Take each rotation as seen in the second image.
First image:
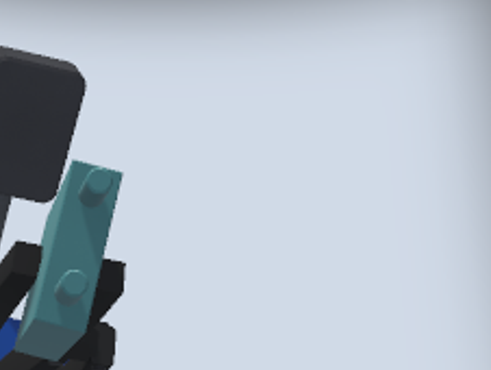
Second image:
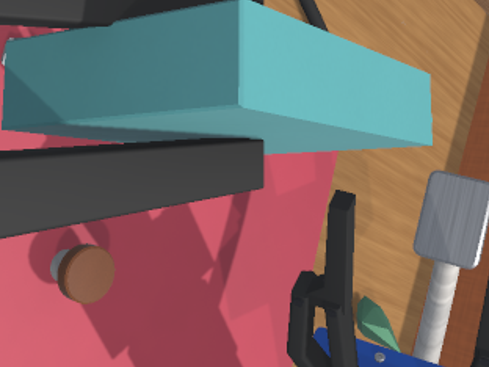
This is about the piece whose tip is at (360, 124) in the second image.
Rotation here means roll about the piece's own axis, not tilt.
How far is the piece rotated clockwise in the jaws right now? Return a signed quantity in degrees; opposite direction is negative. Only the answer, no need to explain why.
-5.2
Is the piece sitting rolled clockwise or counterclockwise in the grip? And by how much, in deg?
Counterclockwise, 5.2 degrees
